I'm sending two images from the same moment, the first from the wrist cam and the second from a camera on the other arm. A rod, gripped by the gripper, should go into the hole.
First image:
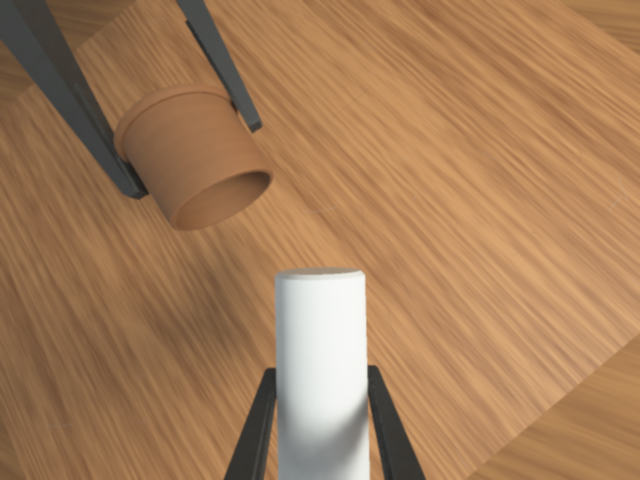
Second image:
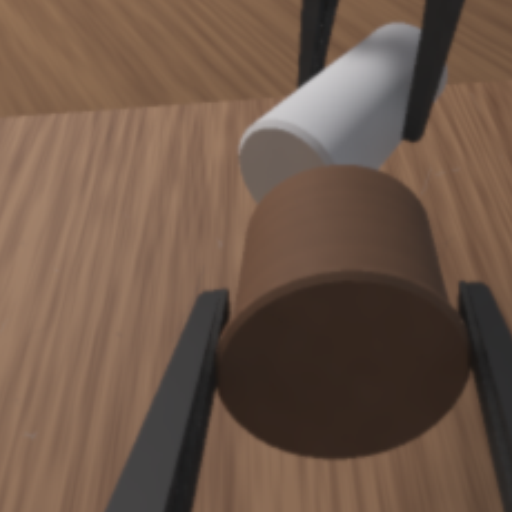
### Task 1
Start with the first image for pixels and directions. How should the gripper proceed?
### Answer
Swing the rod's tail end 31° right and 5° towards the camera, pivoting on its tip. Shift the rod 12.4 mm left and 9.4 mm towards the camera. Then guide it straight in.

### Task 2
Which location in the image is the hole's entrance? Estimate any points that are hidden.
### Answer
(226, 201)

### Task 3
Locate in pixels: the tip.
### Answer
(319, 270)

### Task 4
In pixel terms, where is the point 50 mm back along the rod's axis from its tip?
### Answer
(322, 428)

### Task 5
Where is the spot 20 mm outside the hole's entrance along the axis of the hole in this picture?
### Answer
(264, 260)

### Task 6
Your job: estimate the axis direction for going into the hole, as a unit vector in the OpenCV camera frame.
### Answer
[-0.54, -0.84, 0.03]

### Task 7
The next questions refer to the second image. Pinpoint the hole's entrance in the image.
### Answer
(339, 240)

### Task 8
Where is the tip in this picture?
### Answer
(285, 179)

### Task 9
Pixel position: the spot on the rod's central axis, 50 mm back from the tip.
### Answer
(382, 87)

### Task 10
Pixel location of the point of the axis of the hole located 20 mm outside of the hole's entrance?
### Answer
(336, 168)

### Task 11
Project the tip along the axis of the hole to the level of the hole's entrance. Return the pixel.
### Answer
(276, 291)

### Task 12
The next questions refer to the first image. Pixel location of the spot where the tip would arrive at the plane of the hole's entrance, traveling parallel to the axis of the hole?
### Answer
(267, 189)
